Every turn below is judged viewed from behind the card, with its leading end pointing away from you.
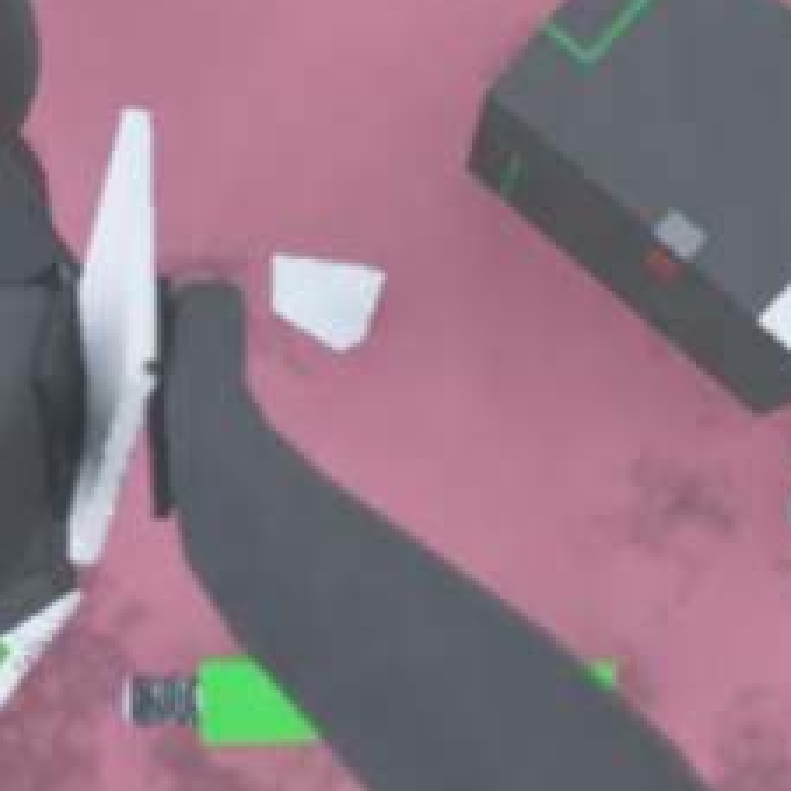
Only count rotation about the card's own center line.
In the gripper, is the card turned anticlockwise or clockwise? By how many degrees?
17° clockwise
